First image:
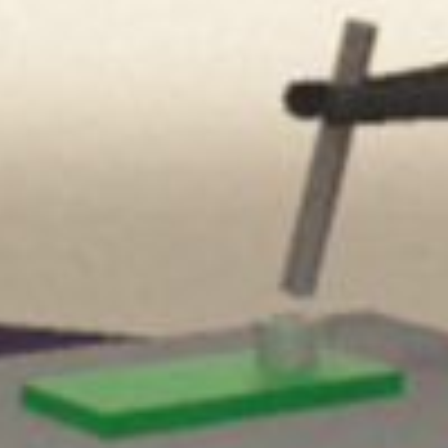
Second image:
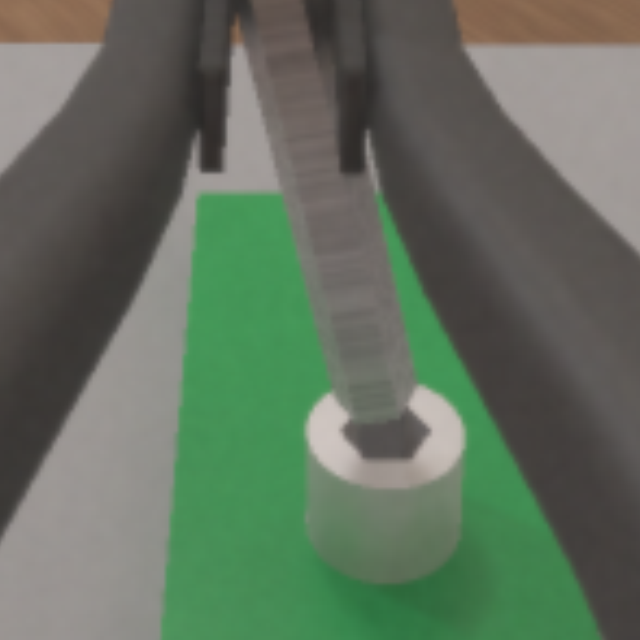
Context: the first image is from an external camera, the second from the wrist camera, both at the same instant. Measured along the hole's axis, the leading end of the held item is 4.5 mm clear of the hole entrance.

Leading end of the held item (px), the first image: [296, 293]
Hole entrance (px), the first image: [287, 317]
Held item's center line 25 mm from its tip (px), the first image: [327, 166]
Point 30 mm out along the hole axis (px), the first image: [285, 157]
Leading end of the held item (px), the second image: [376, 395]
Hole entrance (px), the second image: [385, 431]
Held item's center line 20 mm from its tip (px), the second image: [329, 197]
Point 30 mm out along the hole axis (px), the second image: [395, 89]
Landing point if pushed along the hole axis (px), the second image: [375, 444]
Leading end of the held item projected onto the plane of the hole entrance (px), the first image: [296, 317]
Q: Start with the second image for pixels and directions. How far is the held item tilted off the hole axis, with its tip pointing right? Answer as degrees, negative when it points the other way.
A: +11
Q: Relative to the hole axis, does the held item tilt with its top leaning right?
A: No
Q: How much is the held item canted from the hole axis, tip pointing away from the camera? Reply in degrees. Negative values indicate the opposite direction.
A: +10
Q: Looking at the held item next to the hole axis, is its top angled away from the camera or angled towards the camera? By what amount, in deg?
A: 10° towards
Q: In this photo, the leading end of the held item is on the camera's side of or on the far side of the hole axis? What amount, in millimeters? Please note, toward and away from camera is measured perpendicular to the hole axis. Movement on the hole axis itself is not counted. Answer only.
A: 1.5 mm to the camera's side
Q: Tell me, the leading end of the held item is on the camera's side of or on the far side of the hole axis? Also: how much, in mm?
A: 1.5 mm to the camera's side
